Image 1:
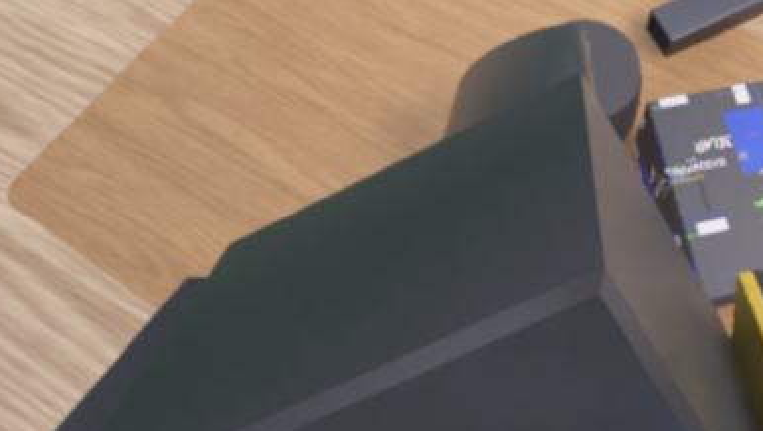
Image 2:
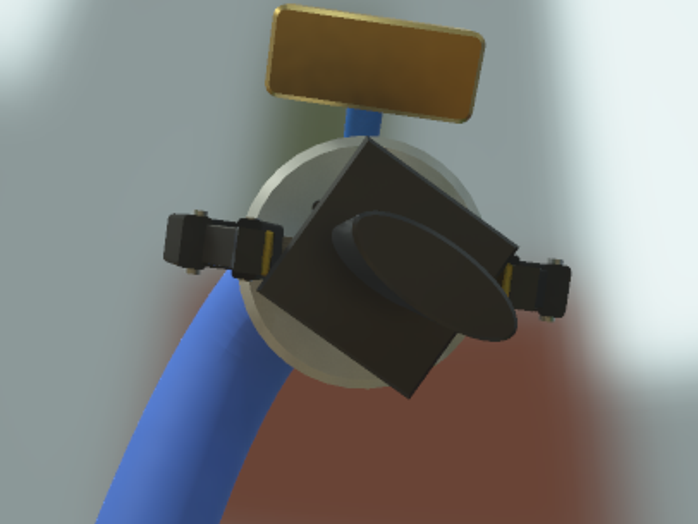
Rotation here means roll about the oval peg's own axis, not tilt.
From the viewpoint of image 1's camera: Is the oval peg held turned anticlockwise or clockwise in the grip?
anticlockwise
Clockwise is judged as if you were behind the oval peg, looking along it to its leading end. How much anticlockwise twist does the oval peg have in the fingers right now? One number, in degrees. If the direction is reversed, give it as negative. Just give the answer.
28.0
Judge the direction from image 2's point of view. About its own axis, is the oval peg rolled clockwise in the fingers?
yes
